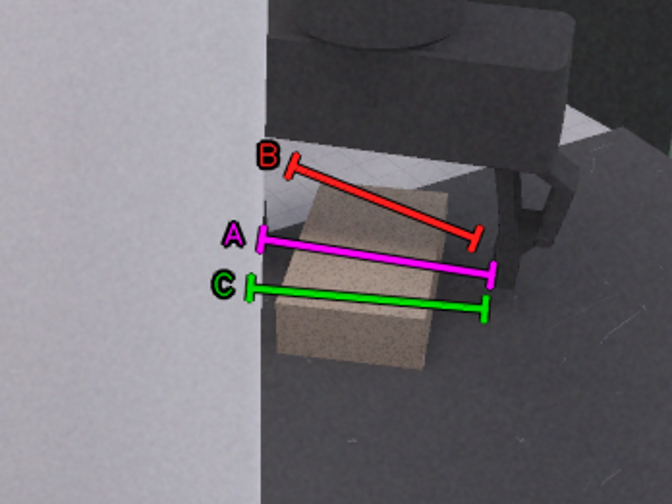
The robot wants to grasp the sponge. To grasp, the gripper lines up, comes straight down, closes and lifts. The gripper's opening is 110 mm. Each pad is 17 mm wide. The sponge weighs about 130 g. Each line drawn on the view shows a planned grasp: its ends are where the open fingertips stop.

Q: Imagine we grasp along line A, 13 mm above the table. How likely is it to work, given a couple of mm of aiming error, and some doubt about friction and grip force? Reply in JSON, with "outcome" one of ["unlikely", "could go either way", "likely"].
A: {"outcome": "likely"}
